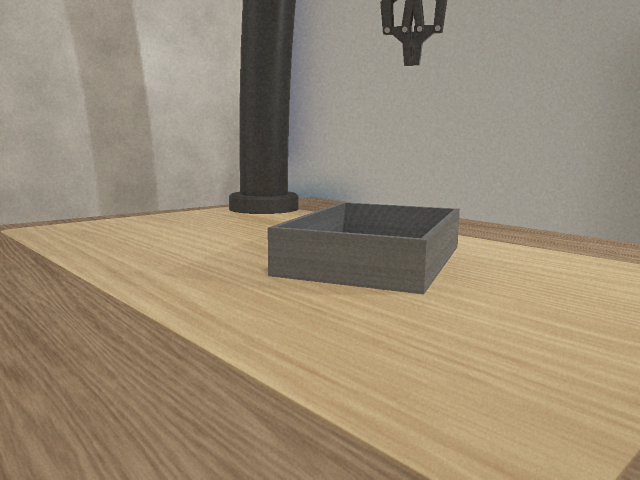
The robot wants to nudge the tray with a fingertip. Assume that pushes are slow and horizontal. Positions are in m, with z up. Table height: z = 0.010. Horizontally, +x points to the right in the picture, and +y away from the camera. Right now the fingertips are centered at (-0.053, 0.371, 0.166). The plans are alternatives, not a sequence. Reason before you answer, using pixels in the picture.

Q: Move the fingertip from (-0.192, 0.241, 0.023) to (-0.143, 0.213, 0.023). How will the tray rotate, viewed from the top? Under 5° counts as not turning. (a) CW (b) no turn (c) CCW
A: Center of mass: (374, 246)
Path: (238, 251) to (307, 261)
Looking along the push, its line passes 0.078 m right of the center of mass.
Pushing on the right turns it counterclockwise.
Answer: c

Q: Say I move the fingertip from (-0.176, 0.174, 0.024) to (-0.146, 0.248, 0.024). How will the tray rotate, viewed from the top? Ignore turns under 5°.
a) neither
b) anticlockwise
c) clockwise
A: Center of mass: (374, 246)
Path: (248, 276) to (304, 248)
Looking along the push, its line passes 0.039 m left of the center of mass.
Pushing on the left turns it clockwise.
Answer: c

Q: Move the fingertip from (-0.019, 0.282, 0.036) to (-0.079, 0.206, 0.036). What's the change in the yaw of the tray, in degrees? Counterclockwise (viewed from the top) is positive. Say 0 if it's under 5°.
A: Center of mass: (374, 246)
Path: (469, 226) to (408, 246)
Looking along the push, its line passes 0.053 m left of the center of mass.
Pushing on the left turns it clockwise.
Answer: -11

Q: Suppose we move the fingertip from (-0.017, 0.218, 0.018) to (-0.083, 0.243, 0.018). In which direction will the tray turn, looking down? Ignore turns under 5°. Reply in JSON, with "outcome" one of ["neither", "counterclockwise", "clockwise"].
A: Center of mass: (374, 246)
Path: (497, 269) to (392, 260)
Looking along the push, its line passes 0.026 m left of the center of mass.
Pushing on the left turns it clockwise.
Answer: {"outcome": "clockwise"}

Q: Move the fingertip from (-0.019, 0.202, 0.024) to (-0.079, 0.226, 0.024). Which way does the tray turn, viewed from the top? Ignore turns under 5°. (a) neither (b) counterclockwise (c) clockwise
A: Center of mass: (374, 246)
Path: (503, 265) to (402, 256)
Looking along the push, its line passes 0.039 m left of the center of mass.
Pushing on the left turns it clockwise.
Answer: c
